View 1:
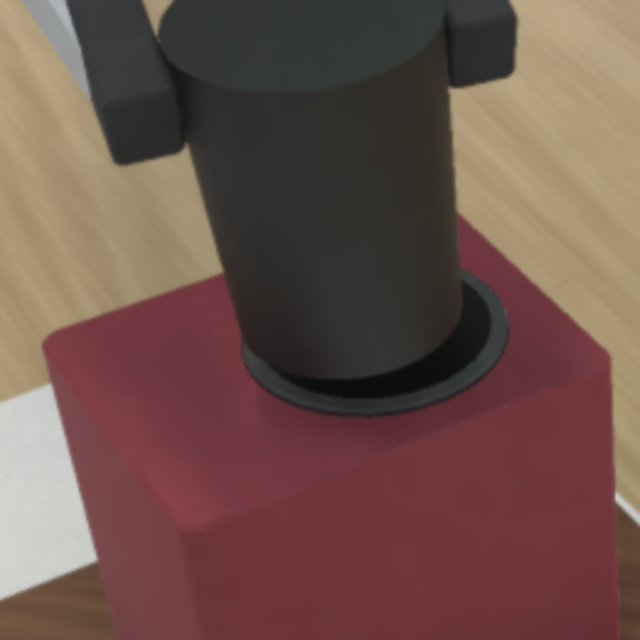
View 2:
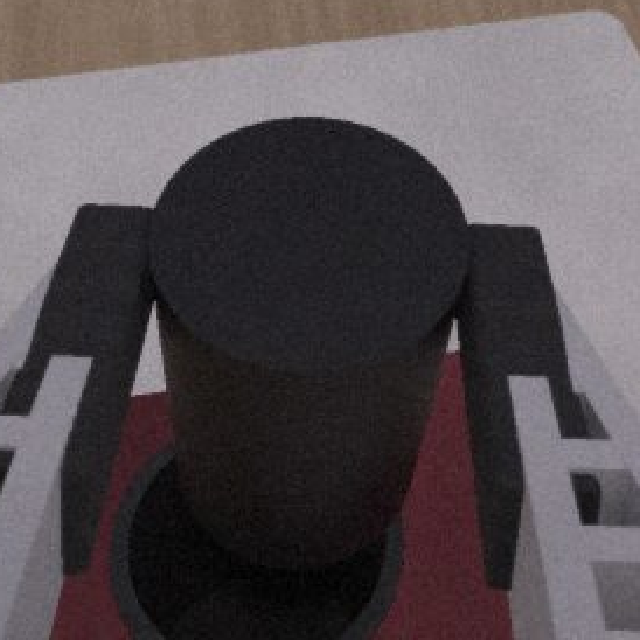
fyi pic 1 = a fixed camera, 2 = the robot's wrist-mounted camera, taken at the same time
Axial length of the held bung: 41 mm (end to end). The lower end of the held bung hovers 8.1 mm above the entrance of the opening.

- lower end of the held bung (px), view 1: (351, 310)
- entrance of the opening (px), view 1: (375, 327)
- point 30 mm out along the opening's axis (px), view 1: (350, 126)
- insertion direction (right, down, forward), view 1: [-0.03, 0.74, 0.67]
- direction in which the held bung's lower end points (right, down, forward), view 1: [0.00, 0.73, 0.68]
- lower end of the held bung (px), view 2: (296, 453)
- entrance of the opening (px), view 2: (258, 537)
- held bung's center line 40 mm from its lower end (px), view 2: (310, 236)
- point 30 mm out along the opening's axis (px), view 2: (254, 394)
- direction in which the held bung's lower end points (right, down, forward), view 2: [-0.09, 0.76, 0.64]
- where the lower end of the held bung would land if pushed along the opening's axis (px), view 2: (296, 489)
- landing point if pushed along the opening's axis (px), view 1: (358, 361)
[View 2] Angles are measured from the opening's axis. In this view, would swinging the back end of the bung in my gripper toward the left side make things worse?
No
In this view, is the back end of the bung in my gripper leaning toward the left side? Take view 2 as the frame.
No
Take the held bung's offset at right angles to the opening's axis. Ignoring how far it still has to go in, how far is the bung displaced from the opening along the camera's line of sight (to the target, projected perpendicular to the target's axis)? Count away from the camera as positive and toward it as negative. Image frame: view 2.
+6 mm
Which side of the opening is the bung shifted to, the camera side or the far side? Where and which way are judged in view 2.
The far side, 6 mm.
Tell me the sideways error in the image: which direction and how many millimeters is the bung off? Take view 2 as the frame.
Right, 5 mm
